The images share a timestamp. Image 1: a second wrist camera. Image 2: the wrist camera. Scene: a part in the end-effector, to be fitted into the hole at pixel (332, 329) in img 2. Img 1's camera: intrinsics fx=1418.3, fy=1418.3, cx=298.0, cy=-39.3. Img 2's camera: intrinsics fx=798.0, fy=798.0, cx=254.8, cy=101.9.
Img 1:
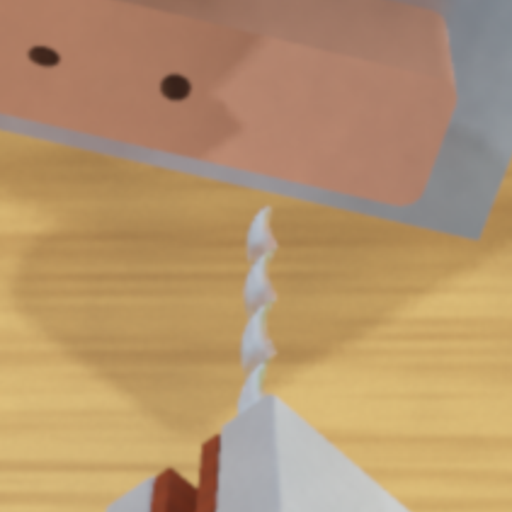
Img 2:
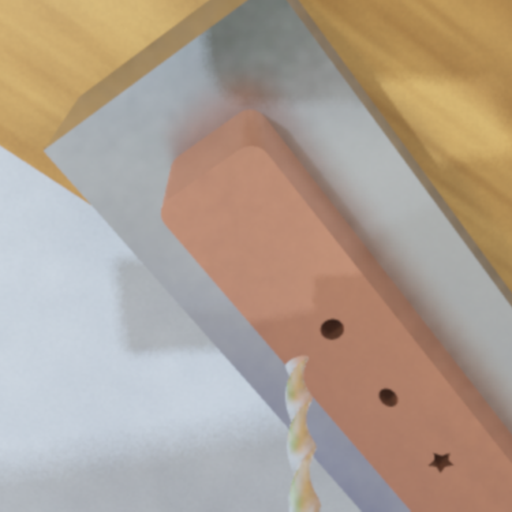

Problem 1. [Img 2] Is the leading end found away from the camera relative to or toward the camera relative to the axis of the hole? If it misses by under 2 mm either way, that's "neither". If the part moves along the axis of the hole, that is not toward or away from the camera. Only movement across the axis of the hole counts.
toward
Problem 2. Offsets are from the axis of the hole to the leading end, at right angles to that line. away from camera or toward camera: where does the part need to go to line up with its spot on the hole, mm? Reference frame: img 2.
away from camera, 10 mm
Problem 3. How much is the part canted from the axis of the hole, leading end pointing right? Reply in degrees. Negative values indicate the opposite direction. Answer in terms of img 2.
2
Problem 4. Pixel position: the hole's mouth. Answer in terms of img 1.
[175, 87]
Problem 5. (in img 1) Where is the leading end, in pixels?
[263, 217]
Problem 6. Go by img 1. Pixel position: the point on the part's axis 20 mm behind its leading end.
[257, 354]
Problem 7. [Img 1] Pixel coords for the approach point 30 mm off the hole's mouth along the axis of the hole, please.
[142, 258]
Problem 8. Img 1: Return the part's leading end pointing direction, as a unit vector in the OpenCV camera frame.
[0.00, -0.42, 0.91]
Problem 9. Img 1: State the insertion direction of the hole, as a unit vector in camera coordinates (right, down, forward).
[0.02, -0.44, 0.90]
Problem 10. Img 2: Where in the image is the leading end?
[297, 362]
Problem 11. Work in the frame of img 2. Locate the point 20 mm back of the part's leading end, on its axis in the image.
[304, 492]
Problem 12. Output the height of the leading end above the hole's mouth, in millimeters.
20 mm
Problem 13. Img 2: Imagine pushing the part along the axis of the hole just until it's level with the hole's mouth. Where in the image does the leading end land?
[287, 276]
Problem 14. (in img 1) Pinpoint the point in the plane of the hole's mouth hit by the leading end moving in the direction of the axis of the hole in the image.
[271, 109]
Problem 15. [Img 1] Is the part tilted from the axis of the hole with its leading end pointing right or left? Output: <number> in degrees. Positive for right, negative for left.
-1
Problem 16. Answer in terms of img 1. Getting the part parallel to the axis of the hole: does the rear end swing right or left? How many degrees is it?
left, 1°
